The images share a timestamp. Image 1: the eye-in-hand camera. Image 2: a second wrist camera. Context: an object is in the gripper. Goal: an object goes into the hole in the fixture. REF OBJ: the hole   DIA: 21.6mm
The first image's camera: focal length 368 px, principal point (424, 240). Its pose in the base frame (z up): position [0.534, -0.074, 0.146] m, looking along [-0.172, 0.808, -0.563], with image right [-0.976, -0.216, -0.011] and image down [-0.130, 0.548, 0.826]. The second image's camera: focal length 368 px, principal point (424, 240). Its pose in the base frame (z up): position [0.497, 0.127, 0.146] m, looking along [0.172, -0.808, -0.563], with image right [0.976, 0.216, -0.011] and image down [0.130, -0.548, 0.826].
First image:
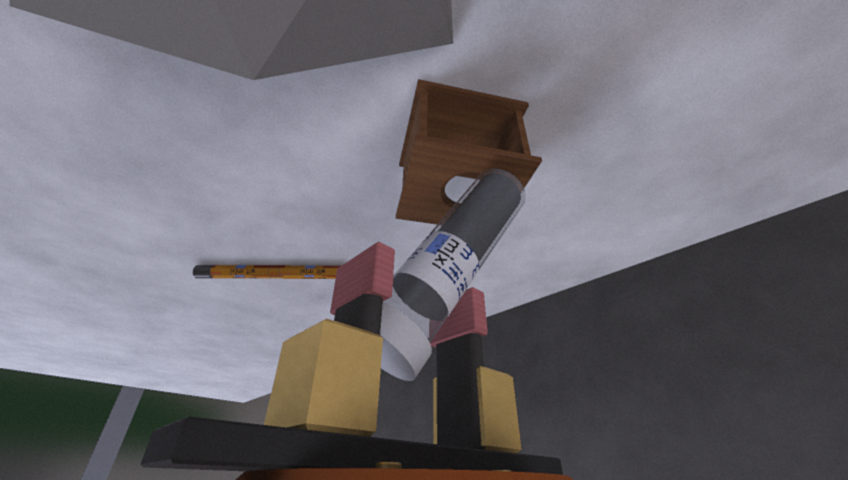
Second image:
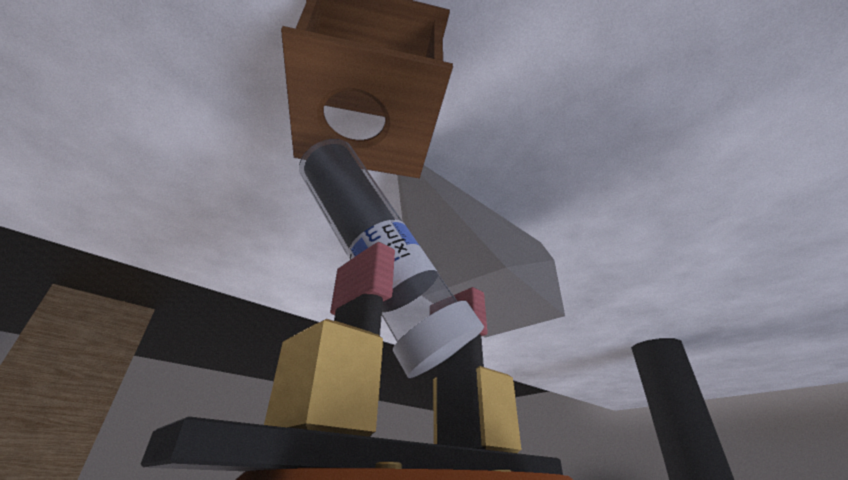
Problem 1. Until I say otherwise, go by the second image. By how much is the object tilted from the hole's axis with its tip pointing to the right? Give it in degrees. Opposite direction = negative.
-32

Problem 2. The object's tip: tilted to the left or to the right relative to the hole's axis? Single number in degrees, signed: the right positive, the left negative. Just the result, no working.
-32

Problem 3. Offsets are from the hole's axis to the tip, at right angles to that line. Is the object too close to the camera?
No.
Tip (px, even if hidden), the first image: (501, 190)
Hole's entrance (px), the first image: (469, 192)
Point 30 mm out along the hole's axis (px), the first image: (474, 250)
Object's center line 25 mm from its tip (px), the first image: (471, 228)
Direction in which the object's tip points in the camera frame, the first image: [0.54, -0.64, 0.55]
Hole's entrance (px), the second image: (354, 120)
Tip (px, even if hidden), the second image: (325, 160)
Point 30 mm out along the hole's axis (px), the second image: (342, 183)
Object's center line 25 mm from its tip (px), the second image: (356, 209)
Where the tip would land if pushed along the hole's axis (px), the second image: (329, 144)
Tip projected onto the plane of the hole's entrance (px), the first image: (499, 174)

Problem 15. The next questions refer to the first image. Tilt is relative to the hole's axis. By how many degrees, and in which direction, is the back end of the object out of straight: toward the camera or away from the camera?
14°, toward the camera

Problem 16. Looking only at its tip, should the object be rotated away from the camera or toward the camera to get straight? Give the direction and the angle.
Toward the camera, 14°
